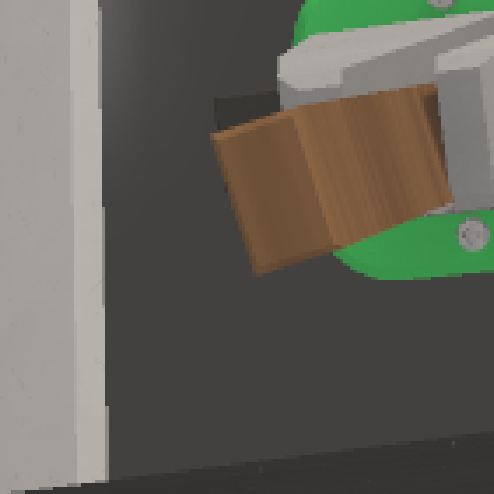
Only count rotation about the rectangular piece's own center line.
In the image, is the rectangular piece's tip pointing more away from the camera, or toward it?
toward
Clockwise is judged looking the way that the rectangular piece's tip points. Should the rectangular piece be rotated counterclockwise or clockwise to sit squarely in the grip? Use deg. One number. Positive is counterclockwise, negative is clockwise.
11
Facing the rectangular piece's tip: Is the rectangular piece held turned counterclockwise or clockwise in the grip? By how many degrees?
counterclockwise, 11 deg
